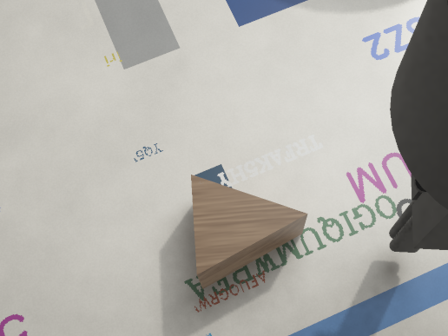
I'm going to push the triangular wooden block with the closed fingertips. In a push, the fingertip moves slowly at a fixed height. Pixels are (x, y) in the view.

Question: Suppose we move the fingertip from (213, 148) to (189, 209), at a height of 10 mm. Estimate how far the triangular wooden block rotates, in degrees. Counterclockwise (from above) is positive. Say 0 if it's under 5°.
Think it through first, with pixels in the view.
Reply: In the view, it goes mostly down.
The center of mass is at (233, 230).
The push's line passes left of the center of mass.
Pushing down, left of the center of mass, turns it counterclockwise.
Answer: 27
